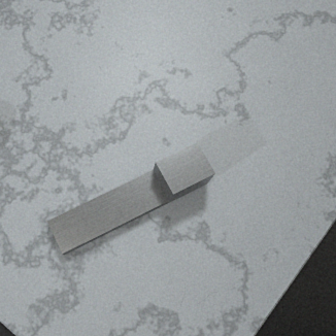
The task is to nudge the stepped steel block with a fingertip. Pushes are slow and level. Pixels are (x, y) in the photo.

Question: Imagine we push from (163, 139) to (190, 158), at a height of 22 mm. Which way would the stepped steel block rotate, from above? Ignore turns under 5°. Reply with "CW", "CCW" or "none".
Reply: CW
